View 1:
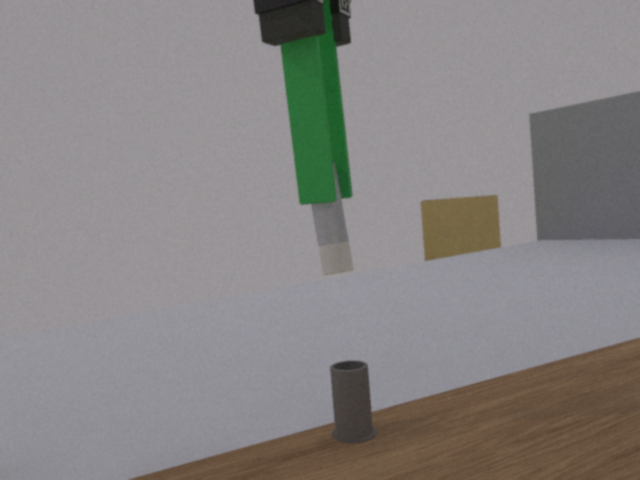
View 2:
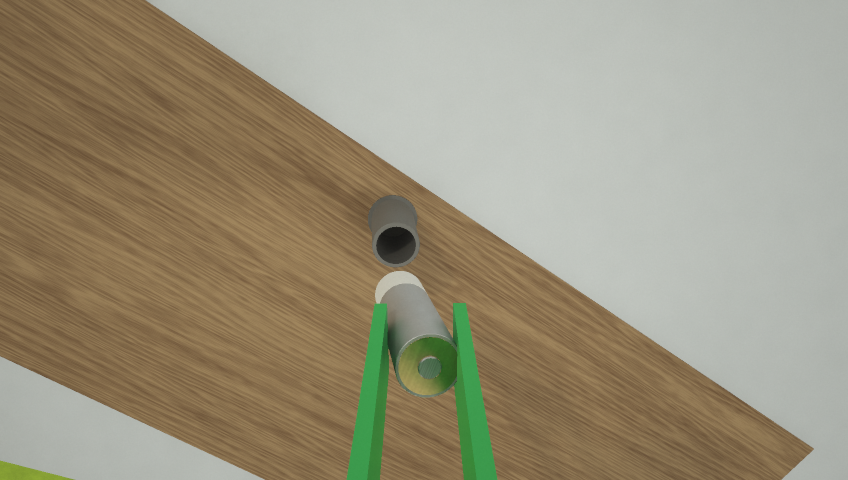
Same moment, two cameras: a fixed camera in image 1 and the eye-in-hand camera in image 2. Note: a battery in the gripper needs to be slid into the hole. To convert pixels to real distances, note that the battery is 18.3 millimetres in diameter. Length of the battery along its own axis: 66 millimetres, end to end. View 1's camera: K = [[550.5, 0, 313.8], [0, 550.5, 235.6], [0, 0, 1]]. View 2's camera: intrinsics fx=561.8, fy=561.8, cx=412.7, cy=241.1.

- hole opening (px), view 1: [348, 365]
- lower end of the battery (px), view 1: [338, 272]
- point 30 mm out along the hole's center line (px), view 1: [344, 315]
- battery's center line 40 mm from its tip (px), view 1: [327, 206]
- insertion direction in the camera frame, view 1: [0.08, 1.00, 0.04]
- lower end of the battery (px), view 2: [399, 294]
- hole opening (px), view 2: [396, 245]
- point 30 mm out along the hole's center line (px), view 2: [399, 270]
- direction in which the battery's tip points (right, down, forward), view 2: [-0.15, -0.20, 0.97]
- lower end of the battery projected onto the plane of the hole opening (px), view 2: [393, 243]
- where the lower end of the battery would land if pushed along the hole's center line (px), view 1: [346, 366]
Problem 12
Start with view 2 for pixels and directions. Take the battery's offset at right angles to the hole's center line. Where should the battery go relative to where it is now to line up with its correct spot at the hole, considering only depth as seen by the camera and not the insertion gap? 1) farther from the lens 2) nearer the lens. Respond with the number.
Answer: 1
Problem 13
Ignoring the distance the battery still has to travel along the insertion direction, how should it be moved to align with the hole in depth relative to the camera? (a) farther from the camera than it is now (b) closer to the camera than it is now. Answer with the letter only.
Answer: a
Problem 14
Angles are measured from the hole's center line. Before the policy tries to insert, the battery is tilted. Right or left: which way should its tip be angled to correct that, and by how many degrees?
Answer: Right, 5 degrees
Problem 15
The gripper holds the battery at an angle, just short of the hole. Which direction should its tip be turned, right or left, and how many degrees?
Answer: Right, 5 degrees
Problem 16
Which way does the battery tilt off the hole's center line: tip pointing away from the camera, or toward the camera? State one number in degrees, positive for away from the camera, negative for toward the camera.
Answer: +8
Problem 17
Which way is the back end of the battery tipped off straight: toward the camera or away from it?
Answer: The back end is tipped toward the camera.
